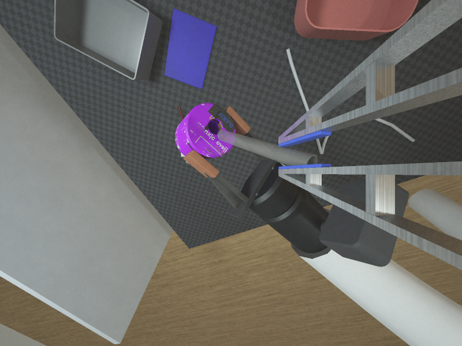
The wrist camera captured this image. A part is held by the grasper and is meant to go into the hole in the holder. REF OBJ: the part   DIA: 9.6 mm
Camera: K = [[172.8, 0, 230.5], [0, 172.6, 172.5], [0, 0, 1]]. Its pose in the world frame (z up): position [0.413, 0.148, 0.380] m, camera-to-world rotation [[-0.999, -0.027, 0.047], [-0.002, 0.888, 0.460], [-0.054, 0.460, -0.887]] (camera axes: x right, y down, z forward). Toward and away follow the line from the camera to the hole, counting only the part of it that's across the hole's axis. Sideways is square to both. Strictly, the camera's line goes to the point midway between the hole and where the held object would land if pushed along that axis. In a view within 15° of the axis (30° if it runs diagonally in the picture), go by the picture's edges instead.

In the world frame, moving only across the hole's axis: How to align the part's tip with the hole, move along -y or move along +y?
-y

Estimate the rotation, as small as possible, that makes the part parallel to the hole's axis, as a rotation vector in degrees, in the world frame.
[16, 3, 13]

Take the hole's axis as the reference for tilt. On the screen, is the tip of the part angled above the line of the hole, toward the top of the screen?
Yes

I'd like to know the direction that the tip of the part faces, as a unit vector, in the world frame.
[0.61, 0.05, -0.79]

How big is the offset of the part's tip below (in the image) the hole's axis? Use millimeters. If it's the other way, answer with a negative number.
9.1

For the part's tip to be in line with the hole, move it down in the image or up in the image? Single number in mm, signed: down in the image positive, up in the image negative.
-9.1

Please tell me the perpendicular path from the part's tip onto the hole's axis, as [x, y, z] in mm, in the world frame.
[4.7, -7.8, -1.0]
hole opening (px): (215, 126)
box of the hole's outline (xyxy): [208, 118, 223, 134]
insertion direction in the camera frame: [-0.48, 0.00, 0.88]
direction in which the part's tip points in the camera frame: [-0.56, -0.33, 0.76]
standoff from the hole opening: 1.9 mm
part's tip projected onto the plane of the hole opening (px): (221, 135)
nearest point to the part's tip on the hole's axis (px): (216, 126)
